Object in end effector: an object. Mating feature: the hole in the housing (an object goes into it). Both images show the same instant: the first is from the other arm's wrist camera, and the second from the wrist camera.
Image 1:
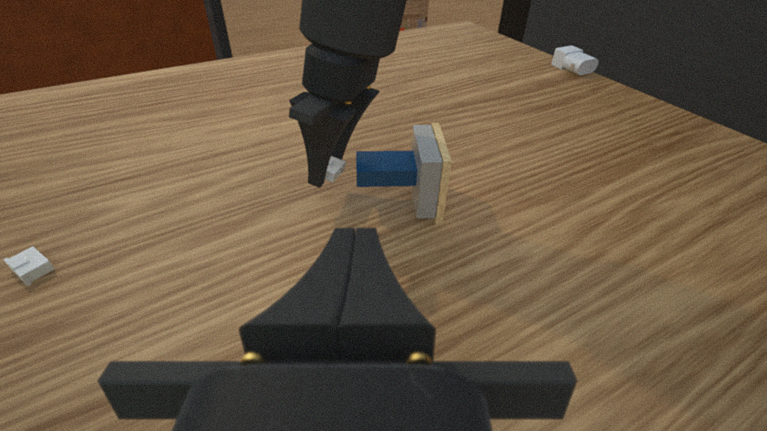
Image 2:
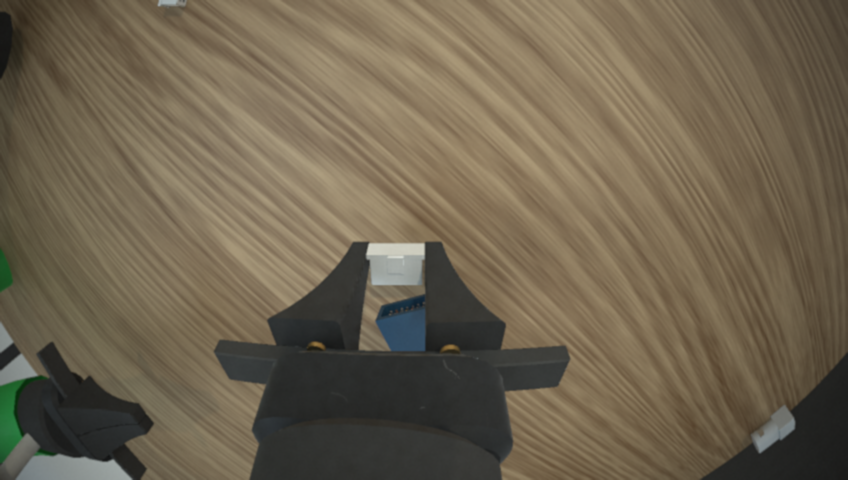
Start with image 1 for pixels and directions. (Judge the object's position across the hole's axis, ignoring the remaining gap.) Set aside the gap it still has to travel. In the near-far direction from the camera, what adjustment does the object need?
Move it nearer the camera.

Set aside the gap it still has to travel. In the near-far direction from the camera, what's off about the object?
It's too far from the camera.

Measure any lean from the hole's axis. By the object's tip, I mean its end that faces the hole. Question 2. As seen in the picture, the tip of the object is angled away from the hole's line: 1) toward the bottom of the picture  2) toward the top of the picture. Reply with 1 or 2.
1

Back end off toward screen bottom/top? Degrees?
Toward screen top, 21°

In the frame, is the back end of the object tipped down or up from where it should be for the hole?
up

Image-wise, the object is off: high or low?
Low

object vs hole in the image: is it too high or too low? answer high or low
low

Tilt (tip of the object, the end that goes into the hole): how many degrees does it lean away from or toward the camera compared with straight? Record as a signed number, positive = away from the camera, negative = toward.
-14°
